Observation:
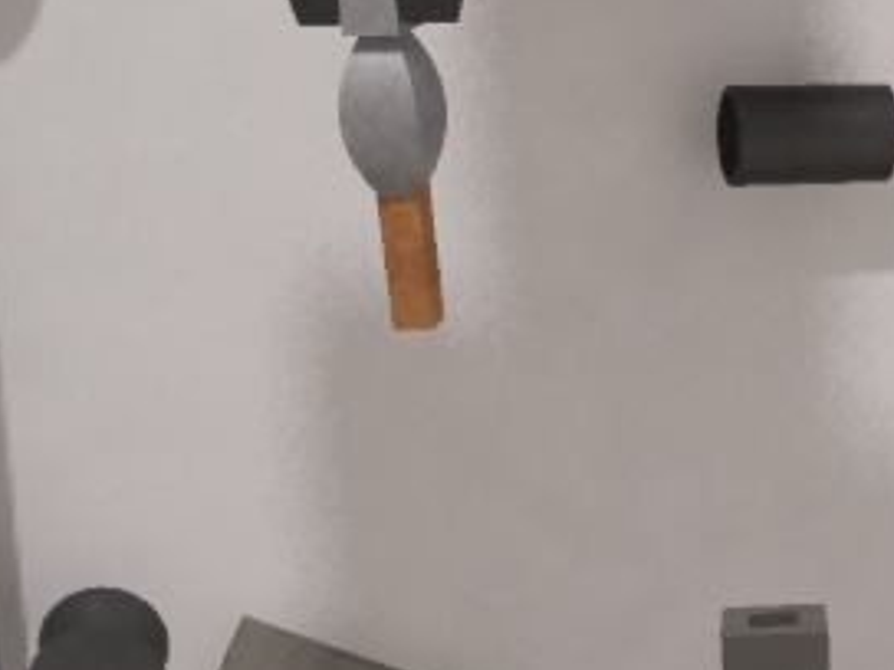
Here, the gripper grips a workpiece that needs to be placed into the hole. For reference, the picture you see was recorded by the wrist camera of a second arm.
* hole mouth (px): [774, 619]
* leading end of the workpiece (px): [419, 324]
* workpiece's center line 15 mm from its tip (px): [399, 156]
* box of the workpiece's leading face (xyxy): [393, 318, 445, 330]
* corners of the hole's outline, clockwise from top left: [749, 614], [797, 611], [799, 625], [749, 627]
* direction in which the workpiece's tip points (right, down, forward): [0.03, 0.89, 0.45]
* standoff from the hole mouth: 25.2 mm
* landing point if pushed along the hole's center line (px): [446, 591]

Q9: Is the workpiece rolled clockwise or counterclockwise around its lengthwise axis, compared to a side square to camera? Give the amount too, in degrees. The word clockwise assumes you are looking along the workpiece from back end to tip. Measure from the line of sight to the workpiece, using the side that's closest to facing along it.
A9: Unclear from this view: probably between 38 degrees clockwise and 1 degree clockwise. A closer look or another angle would help.

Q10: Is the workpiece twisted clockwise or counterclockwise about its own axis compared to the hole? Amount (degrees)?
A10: Can't tell exactly from this view: probably between 29 degrees clockwise and 8 degrees counterclockwise. A closer look or another angle would help.

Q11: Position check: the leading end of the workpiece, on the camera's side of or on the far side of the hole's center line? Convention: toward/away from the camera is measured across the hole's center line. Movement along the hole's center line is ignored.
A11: far side

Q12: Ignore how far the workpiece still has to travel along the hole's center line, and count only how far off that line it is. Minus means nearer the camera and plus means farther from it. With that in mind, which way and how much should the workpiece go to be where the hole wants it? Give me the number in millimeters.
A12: -17.8 mm

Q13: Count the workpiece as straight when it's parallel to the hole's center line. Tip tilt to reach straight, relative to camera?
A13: 9° toward the camera.

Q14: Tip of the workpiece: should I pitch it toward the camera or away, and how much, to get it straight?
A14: Toward, 9°
